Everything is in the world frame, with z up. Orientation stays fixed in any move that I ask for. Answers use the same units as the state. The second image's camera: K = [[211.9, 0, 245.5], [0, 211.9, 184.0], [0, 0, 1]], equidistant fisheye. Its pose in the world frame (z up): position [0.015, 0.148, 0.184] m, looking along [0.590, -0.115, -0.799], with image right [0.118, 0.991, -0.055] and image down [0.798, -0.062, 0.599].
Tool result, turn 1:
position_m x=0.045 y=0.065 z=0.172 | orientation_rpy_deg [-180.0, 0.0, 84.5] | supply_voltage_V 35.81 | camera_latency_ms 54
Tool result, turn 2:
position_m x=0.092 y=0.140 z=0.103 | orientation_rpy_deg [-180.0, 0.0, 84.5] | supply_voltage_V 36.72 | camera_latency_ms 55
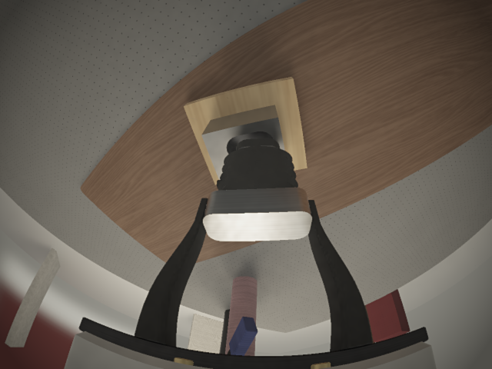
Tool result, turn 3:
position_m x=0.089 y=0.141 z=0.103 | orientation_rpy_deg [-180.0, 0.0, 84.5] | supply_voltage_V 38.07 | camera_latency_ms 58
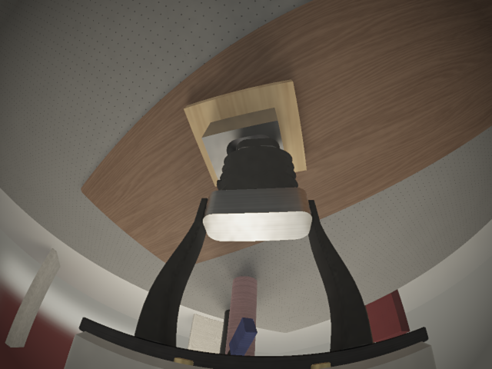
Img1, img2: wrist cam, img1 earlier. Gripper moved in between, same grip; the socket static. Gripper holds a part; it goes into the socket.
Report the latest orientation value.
[-180.0, 0.0, 84.5]
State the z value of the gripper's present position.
0.103 m
